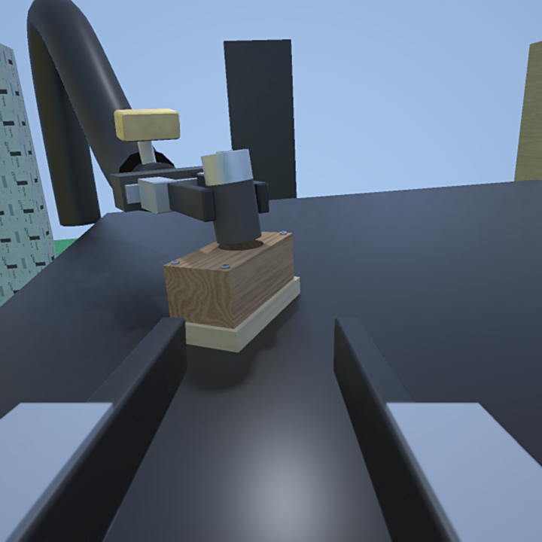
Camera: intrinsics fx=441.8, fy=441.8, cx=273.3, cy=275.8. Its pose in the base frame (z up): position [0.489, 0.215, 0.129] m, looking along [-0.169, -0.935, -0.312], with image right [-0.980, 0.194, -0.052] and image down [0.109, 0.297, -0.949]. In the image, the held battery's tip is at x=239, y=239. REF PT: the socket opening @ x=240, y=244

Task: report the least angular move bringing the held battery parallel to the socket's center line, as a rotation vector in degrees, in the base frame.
[-3, -5, 0]

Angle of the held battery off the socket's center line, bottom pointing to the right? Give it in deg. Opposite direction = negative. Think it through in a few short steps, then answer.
Bottom at x=239, y=239
50 mm back along its center line: x=227, y=168
If it were straight, that would be at x=233, y=168
The difference has a component of 6.6 px to the left
At about 1.45 px/mm, that's 6.6 / 1.45 = 4.6 mm
Its back end leans asin(4.6 / 50) = 5° that way, so its bottom points to the right
Answer: 5

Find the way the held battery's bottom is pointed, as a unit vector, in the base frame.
[-0.08, 0.06, -0.99]

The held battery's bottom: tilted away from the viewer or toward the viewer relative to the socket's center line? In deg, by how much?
toward, 3°
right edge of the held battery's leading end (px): x=261, y=235
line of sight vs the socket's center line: 76°
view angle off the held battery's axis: 80°
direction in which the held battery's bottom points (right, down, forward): [0.15, 0.95, 0.27]
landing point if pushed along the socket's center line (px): x=239, y=245
